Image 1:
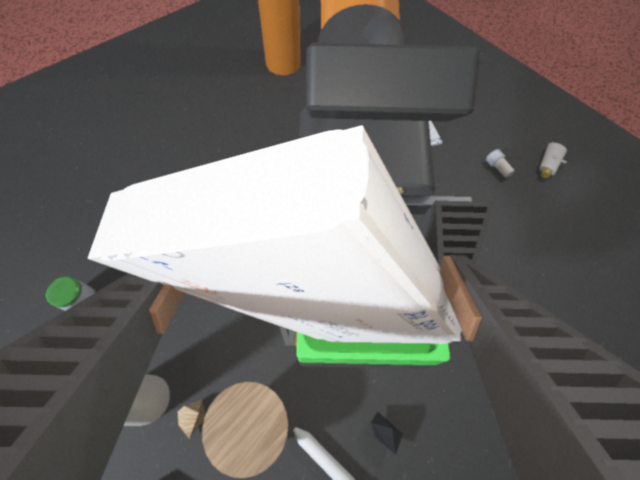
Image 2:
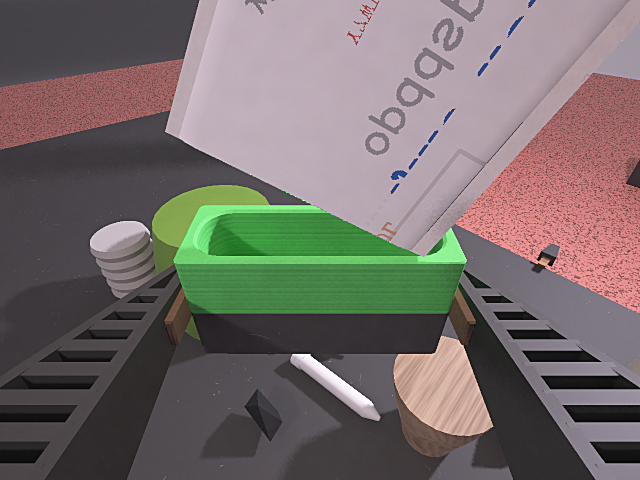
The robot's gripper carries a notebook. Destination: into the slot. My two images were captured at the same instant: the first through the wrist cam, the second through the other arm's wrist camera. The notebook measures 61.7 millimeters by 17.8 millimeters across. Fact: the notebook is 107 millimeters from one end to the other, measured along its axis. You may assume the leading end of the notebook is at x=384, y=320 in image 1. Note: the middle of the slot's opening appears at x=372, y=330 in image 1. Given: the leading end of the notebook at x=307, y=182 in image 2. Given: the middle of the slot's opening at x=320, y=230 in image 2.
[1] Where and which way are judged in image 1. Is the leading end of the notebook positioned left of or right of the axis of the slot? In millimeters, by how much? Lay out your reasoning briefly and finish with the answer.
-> Tip at x=384, y=320, slot at x=372, y=330
Gap along the axis ≈ 14.7 mm
Pushed straight in, it lands at x=378, y=328
Its miss has a component of 6.2 px right
Scale that way ≈ 2.16 px/mm
Offset = 6.2 / 2.16 = 2.9 mm
Answer: right, 2.9 mm

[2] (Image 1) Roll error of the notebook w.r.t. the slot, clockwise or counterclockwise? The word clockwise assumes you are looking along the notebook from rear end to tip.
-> clockwise

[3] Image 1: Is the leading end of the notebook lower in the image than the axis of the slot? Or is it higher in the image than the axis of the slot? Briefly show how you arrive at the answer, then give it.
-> Tip at x=384, y=320, slot at x=372, y=330
Gap along the axis ≈ 14.7 mm
Pushed straight in, it lands at x=378, y=328
Its miss has a component of 2.8 px up in the image
Scale that way ≈ 2.2 px/mm
Offset = 2.8 / 2.2 = 1.3 mm
Answer: higher

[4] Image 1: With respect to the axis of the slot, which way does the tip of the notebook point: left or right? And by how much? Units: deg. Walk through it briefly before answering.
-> Tip at x=384, y=320
50 mm back along its center line: x=335, y=288
If it were straight, that would be at x=414, y=282
The difference has a component of 76.1 px left
At about 3.29 px/mm, that's 76.1 / 3.29 = 23.1 mm
Its rear end leans asin(23.1 / 50) = 28° that way, so its tip points right
Answer: right, 28°

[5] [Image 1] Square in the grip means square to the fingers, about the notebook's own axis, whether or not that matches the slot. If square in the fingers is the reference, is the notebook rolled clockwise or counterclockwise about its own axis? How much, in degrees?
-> clockwise, 4°
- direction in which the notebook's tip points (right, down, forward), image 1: [0.45, 0.38, 0.81]
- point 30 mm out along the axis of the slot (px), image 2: x=319, y=113
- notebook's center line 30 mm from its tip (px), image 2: x=380, y=52
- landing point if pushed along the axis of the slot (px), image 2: x=308, y=233
